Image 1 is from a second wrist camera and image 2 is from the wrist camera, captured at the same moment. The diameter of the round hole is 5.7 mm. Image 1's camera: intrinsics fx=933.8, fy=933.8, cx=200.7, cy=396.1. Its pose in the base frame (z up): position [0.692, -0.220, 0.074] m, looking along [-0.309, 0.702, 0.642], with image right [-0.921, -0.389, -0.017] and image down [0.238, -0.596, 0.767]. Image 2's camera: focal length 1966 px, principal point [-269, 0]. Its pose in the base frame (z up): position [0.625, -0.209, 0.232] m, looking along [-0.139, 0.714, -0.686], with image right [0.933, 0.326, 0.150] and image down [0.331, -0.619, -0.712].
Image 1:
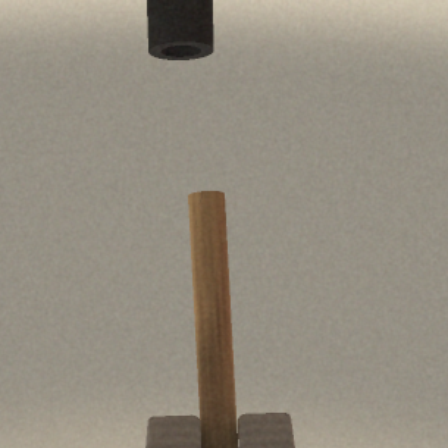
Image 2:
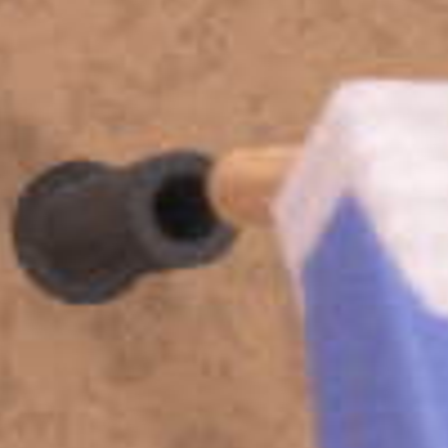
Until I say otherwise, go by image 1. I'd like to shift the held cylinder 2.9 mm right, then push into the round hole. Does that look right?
Not yet. That move goes the wrong way. Tilt the held cylinder's back end 5° farther from the camera, pivoting on its leading end. Shift the held cylinder 2.9 mm left. Then guide it straight in.
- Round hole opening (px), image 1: [181, 51]
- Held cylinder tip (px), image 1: [206, 194]
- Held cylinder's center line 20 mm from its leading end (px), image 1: [213, 335]
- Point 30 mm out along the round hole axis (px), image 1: [188, 266]
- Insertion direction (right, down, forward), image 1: [-0.03, -1.00, -0.08]
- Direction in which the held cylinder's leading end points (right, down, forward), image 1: [-0.05, -1.00, -0.01]
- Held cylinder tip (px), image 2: [245, 189]
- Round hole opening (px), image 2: [186, 208]
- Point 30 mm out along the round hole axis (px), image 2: [349, 170]
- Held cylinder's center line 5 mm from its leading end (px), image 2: [272, 188]
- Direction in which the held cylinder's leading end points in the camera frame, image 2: [-0.09, 0.11, 0.99]
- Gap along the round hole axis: 20.0 mm
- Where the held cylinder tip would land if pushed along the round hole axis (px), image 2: [150, 212]
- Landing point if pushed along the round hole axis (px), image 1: [202, 49]
